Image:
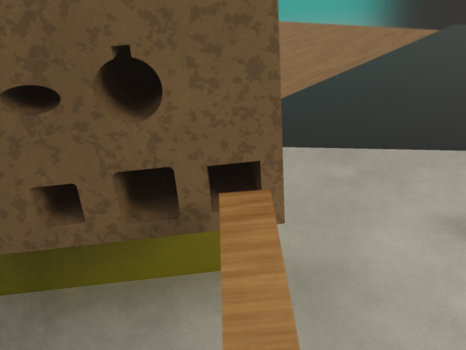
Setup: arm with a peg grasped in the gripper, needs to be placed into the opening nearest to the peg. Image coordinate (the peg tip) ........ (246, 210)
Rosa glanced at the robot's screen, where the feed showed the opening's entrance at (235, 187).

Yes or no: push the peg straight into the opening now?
No. Tilt the peg's rear end 3.7° right and 6.5° closer to the camera, pivoting on its tip. Move the peg 0.0017 m left and 0.0011 m closer to the camera. Then push it straight in.

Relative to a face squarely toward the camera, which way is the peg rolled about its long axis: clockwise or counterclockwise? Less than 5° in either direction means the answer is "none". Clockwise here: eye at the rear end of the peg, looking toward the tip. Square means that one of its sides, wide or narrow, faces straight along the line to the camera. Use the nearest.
none
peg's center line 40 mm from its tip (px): (257, 325)
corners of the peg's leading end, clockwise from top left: (222, 193), (267, 190), (268, 225), (225, 229)
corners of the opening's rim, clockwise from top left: (206, 166), (260, 160), (262, 207), (211, 212)
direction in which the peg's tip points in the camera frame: [-0.04, -0.54, 0.84]
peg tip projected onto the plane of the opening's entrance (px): (241, 189)
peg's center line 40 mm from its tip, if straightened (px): (266, 307)
